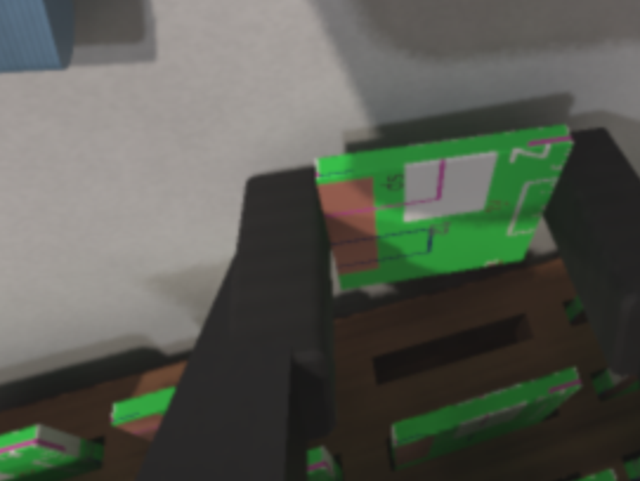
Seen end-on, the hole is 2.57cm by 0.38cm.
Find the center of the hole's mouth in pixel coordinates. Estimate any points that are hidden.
[454, 347]
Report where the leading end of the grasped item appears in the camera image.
[432, 266]
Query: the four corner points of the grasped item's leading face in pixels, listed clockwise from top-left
[340, 273], [517, 244], [522, 260], [341, 290]
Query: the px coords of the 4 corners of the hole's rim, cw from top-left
[371, 357], [525, 312], [534, 338], [376, 385]
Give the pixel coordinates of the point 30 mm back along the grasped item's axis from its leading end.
[445, 159]
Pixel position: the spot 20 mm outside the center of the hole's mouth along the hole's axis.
[464, 311]
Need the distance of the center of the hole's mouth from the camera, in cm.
11.0 cm
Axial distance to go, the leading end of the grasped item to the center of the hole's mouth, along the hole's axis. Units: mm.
Unclear when looking along the axis: roughly 17 to 29 mm. A look from the side would help.
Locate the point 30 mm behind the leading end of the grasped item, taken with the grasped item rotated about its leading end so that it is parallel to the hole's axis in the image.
[445, 159]
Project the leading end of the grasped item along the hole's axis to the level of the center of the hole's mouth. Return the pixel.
[425, 319]
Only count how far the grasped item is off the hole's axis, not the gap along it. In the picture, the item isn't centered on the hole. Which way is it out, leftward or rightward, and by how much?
Leftward, 5 mm
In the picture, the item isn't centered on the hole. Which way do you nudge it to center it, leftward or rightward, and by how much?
Rightward, 5 mm
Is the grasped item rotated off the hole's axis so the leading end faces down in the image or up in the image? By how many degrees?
0°
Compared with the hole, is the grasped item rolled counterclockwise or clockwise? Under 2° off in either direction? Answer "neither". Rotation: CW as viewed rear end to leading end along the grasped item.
clockwise
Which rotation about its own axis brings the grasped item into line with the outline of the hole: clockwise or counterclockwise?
counterclockwise
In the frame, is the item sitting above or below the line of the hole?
Above
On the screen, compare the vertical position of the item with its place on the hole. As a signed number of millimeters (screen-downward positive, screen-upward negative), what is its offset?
-4 mm
